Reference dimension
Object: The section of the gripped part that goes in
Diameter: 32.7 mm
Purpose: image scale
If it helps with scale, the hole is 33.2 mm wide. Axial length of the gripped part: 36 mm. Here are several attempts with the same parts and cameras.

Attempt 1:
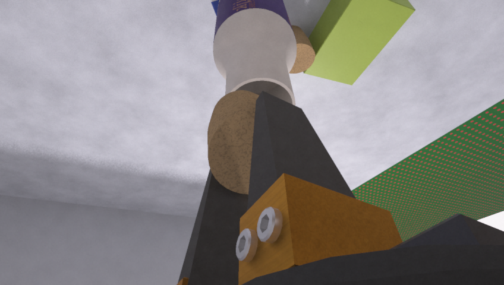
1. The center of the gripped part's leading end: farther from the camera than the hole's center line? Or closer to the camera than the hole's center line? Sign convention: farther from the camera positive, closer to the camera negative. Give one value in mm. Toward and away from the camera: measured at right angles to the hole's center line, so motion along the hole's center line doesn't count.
-5.5
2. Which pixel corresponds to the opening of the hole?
(260, 108)
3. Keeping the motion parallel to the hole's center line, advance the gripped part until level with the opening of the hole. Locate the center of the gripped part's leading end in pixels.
(240, 100)

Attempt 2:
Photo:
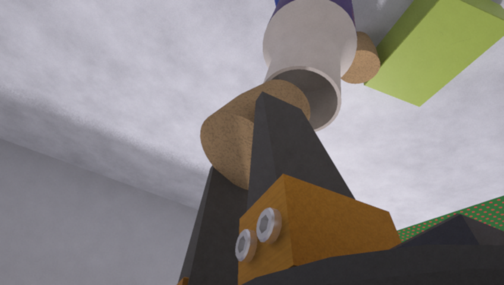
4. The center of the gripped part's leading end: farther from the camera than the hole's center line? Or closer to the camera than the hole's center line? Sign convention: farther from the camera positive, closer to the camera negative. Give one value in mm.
1.0
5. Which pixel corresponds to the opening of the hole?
(298, 103)
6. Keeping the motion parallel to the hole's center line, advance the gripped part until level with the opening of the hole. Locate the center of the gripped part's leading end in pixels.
(283, 101)

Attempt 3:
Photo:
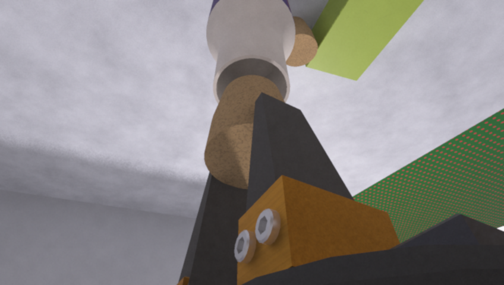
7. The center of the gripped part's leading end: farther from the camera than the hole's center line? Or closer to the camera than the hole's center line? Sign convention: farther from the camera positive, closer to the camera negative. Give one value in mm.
0.0
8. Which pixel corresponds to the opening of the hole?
(251, 90)
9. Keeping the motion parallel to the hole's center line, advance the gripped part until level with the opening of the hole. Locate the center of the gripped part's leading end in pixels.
(251, 90)

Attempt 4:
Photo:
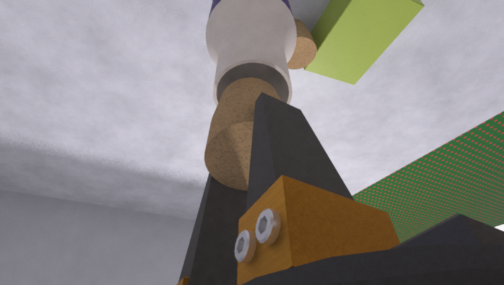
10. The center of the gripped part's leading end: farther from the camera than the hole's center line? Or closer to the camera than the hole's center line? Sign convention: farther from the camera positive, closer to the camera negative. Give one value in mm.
1.9
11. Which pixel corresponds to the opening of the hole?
(252, 95)
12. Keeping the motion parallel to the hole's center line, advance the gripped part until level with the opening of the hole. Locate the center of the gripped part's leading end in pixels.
(249, 98)

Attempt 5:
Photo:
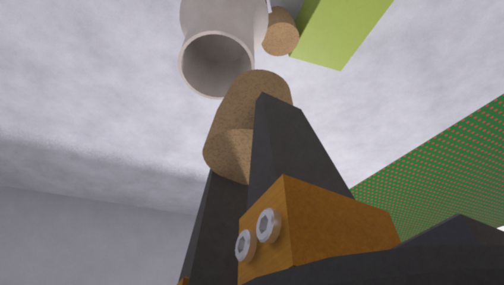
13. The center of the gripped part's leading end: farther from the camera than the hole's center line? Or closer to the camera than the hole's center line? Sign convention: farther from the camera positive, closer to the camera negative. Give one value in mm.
1.8
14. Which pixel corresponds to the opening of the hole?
(216, 68)
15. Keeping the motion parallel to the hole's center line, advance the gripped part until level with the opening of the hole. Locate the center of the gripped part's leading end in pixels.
(259, 74)

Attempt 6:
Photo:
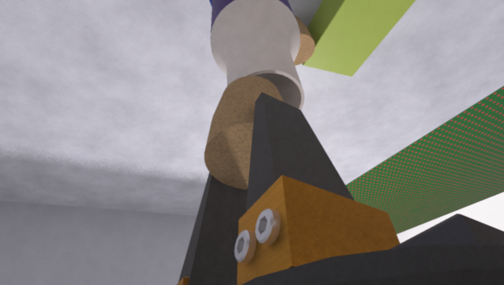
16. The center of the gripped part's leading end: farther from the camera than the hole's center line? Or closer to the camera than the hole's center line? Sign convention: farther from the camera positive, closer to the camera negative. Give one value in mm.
-5.1
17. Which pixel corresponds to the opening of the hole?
(266, 103)
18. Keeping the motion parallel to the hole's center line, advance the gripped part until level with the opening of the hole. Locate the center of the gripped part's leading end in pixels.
(250, 97)

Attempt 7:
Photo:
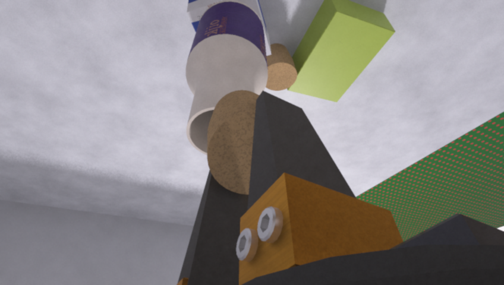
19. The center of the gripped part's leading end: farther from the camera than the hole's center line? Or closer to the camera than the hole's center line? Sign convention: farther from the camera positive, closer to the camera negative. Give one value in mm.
-18.0
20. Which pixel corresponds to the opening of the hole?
(221, 134)
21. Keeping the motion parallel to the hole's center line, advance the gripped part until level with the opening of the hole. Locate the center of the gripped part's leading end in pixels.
(241, 108)
